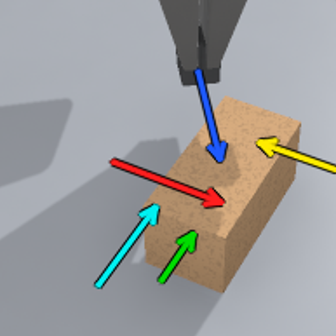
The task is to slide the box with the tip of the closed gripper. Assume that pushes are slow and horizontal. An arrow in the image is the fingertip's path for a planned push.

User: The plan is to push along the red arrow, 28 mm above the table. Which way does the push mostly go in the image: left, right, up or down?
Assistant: right

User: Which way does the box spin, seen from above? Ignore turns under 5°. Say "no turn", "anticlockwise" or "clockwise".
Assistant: anticlockwise
